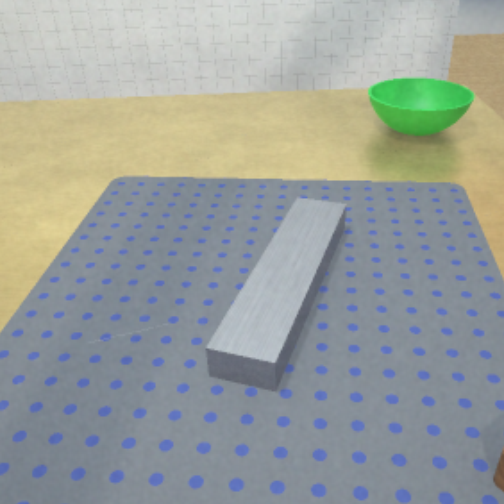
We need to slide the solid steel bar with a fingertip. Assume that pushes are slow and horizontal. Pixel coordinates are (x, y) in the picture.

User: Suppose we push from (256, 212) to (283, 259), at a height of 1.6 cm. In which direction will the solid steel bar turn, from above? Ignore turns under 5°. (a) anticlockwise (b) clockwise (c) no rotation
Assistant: b
